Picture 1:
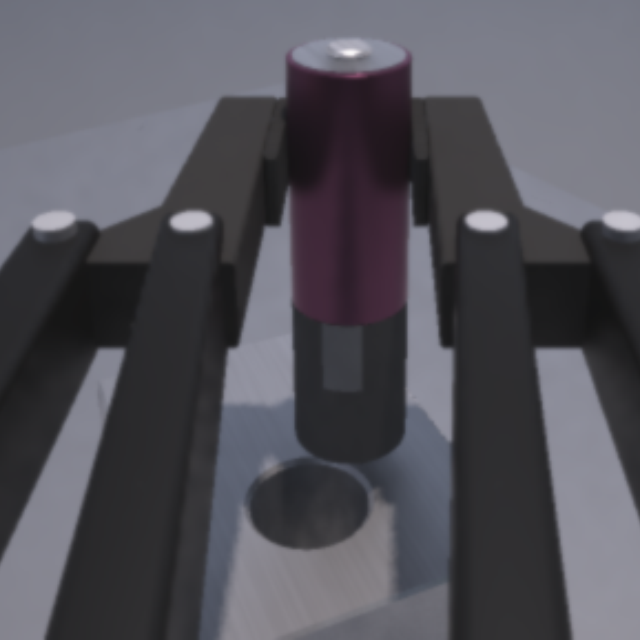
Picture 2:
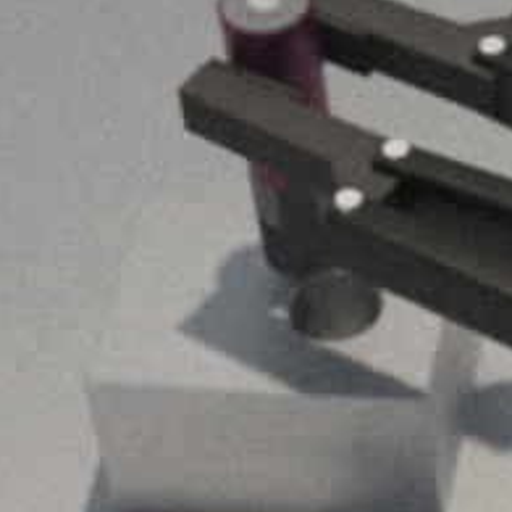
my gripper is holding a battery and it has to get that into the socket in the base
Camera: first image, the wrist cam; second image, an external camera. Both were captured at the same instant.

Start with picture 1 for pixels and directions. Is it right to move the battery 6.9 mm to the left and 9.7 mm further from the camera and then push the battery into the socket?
Not yet. That move goes the wrong way. Move the battery 6.9 mm to the left and 9.7 mm nearer to the camera. Then guide it straight in.

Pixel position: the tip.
(350,429)

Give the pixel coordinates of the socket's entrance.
(309,500)

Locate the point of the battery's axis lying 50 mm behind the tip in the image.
(349,150)

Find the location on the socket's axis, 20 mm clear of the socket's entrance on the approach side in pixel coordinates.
(306,395)

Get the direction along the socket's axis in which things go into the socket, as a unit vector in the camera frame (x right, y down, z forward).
[0.00, 0.93, 0.36]

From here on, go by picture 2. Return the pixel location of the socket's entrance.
(334,304)

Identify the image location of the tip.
(308,248)

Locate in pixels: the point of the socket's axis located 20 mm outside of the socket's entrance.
(323,234)

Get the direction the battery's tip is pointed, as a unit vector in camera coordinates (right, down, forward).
[0.03, 0.69, 0.72]

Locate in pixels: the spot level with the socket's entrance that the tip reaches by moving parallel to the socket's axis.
(312,268)

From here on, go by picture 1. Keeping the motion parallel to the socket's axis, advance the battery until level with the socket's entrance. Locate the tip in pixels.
(350,457)

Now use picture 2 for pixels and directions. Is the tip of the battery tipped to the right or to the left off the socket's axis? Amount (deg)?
0°
